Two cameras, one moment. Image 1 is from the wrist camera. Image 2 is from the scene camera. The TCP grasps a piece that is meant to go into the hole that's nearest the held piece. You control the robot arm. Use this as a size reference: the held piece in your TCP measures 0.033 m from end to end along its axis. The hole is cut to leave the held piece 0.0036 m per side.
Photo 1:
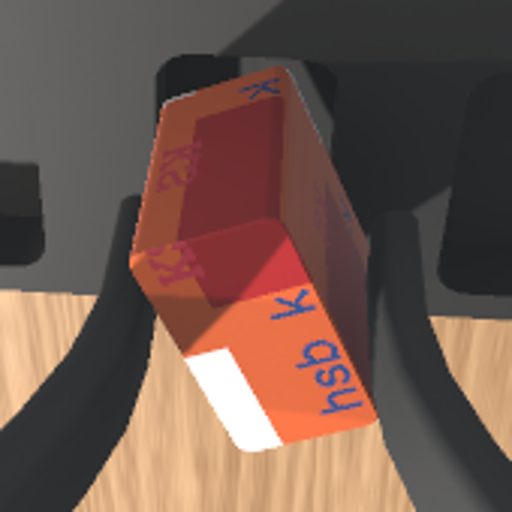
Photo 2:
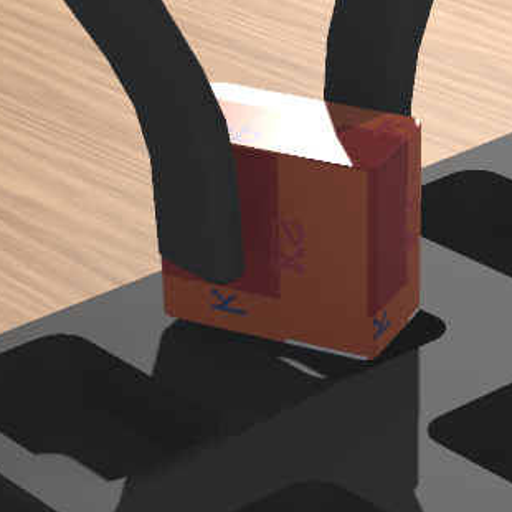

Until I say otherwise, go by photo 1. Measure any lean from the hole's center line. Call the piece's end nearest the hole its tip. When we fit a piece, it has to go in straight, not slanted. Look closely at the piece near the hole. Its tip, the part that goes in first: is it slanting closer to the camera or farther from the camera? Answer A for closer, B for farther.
B
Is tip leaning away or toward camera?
away
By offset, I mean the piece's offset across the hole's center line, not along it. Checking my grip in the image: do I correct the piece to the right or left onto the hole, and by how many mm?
Left, 3.8 mm
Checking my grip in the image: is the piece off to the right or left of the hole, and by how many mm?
Right, 3.8 mm
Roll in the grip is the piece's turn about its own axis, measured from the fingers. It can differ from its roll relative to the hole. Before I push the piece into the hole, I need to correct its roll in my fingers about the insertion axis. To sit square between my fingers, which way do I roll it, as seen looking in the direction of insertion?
Clockwise
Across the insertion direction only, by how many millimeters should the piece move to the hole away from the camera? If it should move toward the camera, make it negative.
+1.3 mm
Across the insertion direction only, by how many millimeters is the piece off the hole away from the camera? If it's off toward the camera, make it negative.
-1.3 mm
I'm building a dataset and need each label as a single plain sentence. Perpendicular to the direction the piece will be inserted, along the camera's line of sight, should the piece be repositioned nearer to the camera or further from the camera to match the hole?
It should be repositioned further from the camera.
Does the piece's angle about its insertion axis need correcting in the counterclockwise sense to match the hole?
No.
